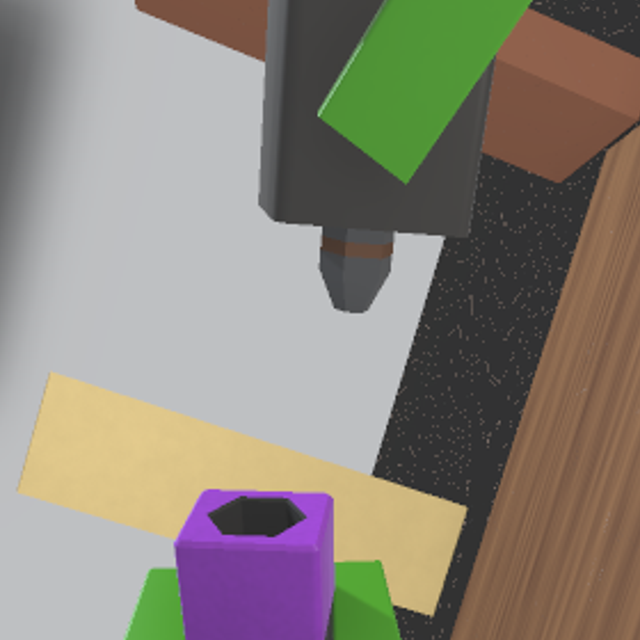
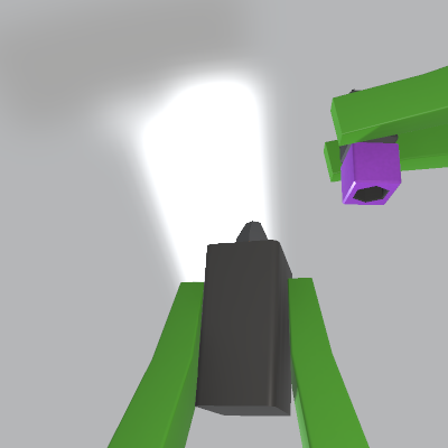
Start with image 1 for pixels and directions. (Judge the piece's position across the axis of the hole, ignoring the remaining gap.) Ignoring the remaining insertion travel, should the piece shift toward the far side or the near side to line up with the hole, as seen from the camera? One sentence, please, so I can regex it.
It should shift toward the near side.
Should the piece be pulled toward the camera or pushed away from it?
pulled
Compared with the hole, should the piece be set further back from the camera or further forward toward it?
Further forward
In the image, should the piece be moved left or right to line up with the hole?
Left
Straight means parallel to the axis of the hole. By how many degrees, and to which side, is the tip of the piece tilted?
6.2° to the left
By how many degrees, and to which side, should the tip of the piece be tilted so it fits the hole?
6.2° to the right
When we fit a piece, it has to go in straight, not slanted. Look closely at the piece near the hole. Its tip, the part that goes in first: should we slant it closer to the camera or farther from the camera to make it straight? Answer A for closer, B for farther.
B
